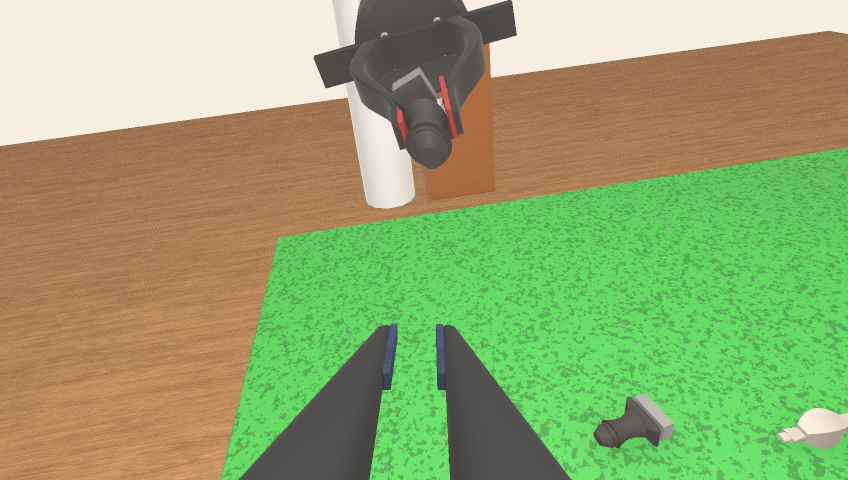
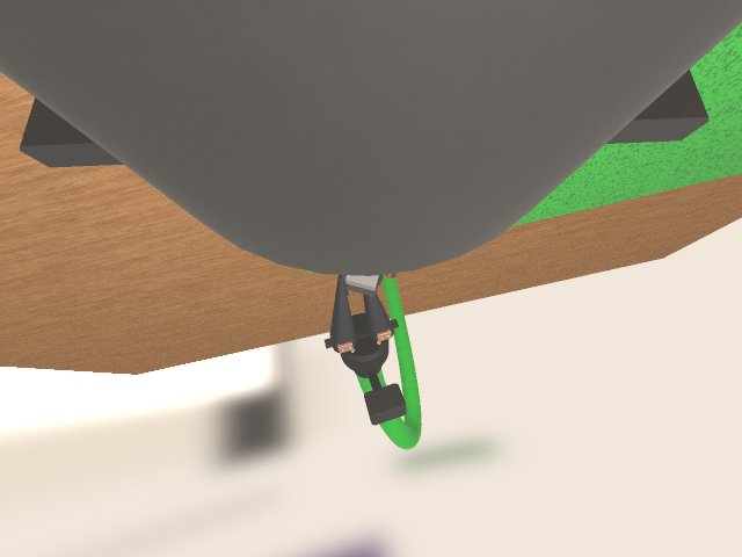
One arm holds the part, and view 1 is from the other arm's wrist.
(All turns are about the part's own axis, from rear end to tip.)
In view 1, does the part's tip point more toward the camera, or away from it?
toward

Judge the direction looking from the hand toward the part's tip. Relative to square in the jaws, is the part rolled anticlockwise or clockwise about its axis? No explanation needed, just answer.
clockwise
